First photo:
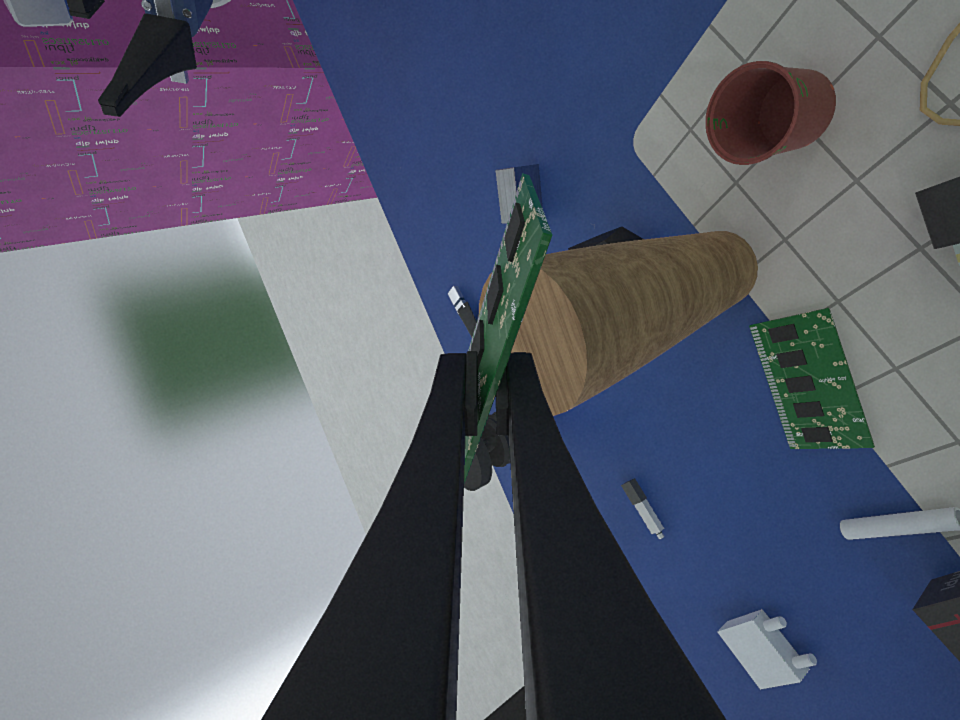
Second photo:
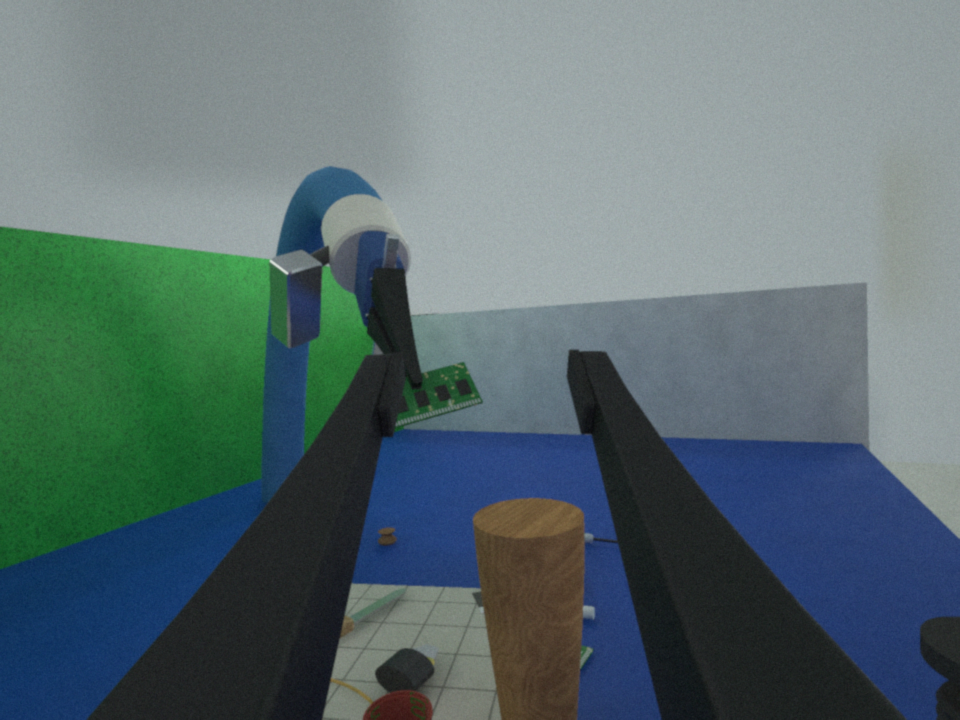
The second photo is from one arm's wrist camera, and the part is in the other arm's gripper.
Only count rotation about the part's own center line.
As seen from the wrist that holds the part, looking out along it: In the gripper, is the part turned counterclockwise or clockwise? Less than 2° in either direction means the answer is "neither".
clockwise
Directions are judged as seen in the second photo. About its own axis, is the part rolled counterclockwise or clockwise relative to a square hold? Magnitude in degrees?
counterclockwise, 16°
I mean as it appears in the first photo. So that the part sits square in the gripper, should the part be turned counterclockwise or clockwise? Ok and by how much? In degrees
counterclockwise, 16°
